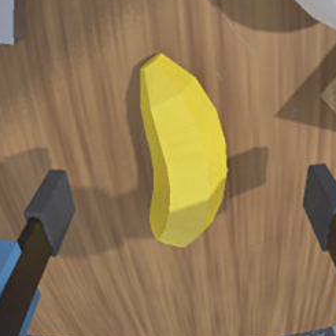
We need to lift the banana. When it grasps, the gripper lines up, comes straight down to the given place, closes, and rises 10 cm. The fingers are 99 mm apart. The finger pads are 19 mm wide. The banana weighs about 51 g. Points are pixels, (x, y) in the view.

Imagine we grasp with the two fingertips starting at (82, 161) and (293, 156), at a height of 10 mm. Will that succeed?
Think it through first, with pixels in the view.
Way in: clear.
The fingers overlap it by 18 mm from their tips.
Width at the pads: 33 mm
Once gripped, the pads press on it head-on.
Weight: about 51 g
Center of mass: (182, 170), 3 mm horizontally from the middle of where it's gripped
The pads can hold that.
Answer: Yes
